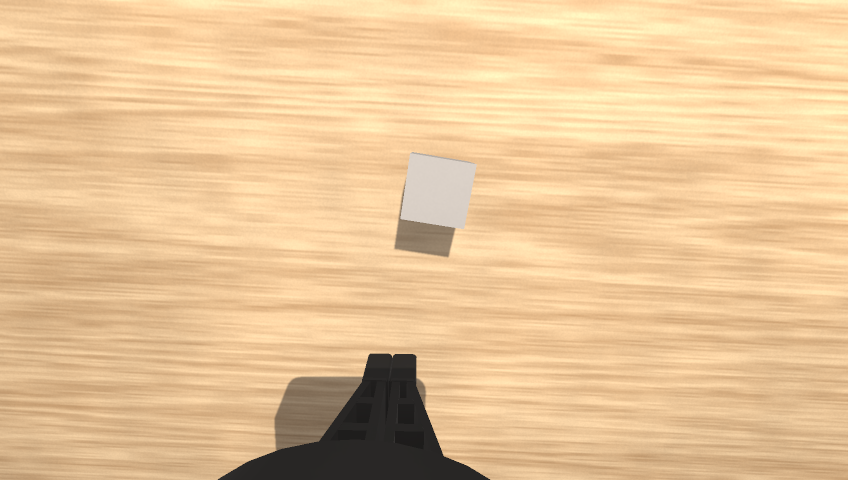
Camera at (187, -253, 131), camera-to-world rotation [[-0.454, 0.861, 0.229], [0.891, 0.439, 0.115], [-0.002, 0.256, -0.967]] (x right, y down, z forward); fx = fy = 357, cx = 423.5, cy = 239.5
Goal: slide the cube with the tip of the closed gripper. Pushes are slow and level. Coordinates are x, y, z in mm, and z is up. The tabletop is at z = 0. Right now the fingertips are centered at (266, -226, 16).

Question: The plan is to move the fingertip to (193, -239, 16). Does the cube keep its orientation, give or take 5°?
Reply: No
